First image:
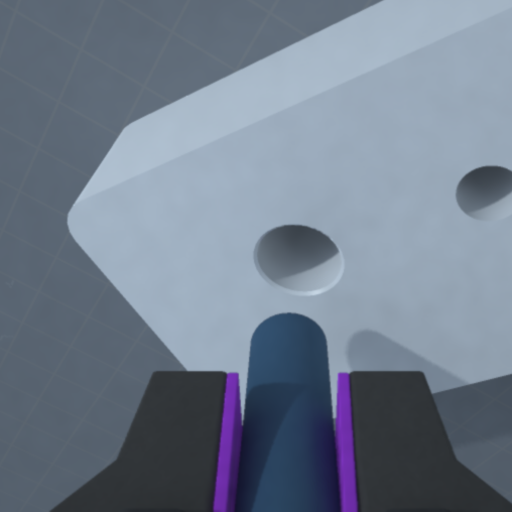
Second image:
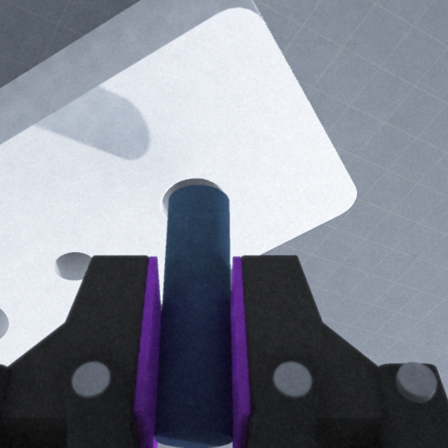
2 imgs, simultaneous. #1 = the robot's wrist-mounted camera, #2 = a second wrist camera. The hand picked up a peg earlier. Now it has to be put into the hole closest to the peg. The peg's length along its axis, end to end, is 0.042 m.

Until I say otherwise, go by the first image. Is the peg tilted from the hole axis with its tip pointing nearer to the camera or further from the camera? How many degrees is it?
Further, 16 degrees
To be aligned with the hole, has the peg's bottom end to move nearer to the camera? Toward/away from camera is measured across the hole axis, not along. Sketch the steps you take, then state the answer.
The first image: tip at (288, 346), hole at (298, 261)
The second image: tip at (199, 202), hole at (192, 203)
Let g be the gap along the axis, d the offset away from the first image's camera, and s the offset to the right in the first image
s ≈ 1.5 mm
In the first image it looks 12.9 mm out along the axis: 0.65 g + 0.76 d - 0.01 s = 12.9
In the second image it looks 0.0 mm out along the axis: 0.68 g - 0.7 d - 0.22 s = 0.0
Solving: g = 9.6 mm, d = 8.8 mm
So: Yes
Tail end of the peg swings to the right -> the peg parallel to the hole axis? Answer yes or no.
No
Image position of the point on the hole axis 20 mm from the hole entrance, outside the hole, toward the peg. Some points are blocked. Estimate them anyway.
(275, 355)
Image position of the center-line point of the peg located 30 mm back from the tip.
(287, 480)
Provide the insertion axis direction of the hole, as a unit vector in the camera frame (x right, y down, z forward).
[0.15, -0.61, 0.78]
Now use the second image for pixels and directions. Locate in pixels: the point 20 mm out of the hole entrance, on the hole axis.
(206, 275)
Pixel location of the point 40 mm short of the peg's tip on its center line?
(193, 428)
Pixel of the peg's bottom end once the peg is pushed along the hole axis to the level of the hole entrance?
(192, 170)
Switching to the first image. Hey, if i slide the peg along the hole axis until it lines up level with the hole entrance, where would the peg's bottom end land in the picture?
(298, 304)
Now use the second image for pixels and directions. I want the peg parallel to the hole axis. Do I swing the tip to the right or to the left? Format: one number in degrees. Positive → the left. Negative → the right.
11
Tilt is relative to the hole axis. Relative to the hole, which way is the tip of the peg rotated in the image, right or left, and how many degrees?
Right, 11 degrees
